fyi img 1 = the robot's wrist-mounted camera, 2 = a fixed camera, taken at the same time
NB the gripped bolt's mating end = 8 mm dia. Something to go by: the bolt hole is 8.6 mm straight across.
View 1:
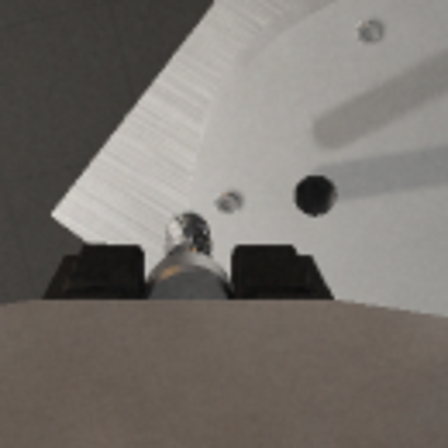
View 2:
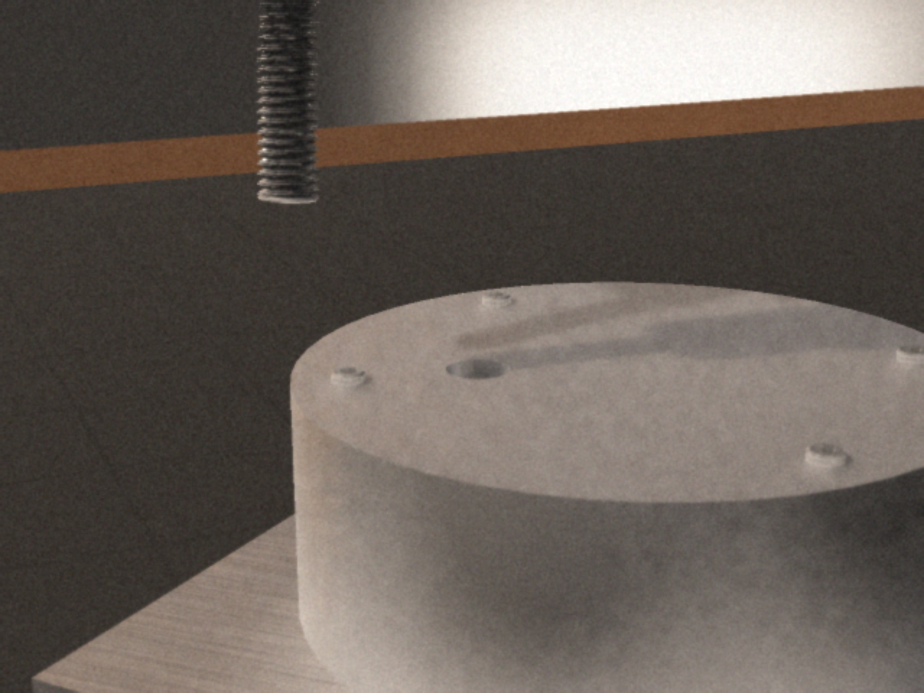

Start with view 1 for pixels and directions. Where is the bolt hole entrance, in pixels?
(315, 195)
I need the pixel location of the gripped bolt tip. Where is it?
(187, 233)
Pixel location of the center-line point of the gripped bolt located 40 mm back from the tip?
(187, 298)
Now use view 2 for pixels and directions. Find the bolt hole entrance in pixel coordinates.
(477, 369)
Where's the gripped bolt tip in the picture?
(288, 199)
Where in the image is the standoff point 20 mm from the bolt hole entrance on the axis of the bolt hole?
(477, 223)
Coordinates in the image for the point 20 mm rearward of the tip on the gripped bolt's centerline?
(288, 39)
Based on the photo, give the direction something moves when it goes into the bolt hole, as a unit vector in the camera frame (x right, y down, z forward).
[0.00, 0.96, 0.29]
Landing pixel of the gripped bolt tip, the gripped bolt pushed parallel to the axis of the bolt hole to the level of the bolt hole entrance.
(295, 381)
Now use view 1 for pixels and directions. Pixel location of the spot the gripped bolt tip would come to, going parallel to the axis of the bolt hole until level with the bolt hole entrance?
(192, 197)
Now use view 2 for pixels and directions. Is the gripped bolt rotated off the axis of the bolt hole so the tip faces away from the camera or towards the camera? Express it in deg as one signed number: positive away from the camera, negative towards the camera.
-5
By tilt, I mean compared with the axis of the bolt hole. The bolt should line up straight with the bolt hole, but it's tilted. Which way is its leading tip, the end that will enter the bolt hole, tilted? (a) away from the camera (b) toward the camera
b
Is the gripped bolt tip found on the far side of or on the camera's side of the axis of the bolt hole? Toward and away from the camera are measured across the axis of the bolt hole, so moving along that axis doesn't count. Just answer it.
camera's side
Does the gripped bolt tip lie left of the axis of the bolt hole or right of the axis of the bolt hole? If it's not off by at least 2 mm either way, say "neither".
left
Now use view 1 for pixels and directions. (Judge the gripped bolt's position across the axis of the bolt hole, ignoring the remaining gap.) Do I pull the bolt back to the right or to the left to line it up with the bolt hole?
right
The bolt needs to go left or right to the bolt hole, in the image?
Right
